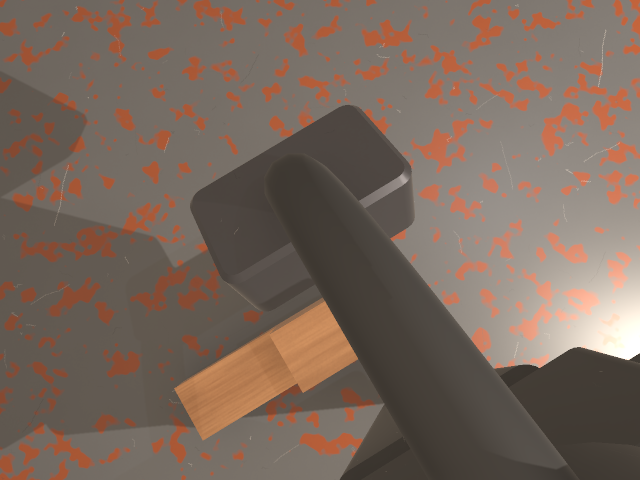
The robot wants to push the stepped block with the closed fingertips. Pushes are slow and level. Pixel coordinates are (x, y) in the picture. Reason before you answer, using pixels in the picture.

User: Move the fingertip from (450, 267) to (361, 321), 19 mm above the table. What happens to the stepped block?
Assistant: Center of mass: (301, 346)
Looking along the push, its line passes 4 mm left of the center of mass.
That leaves almost no lever to turn it.
Answer: It slides along with almost no turn.
